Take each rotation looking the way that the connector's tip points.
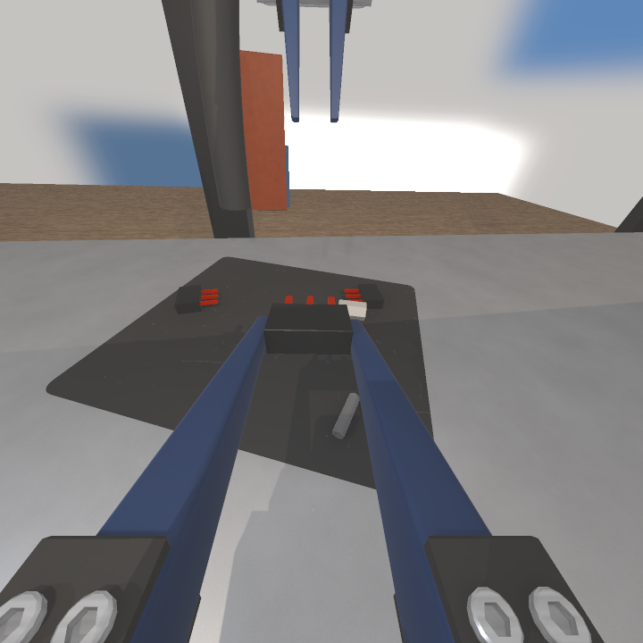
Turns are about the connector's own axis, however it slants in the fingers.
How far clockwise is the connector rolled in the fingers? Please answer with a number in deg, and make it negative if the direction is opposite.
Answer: -1

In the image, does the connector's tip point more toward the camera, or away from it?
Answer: Away
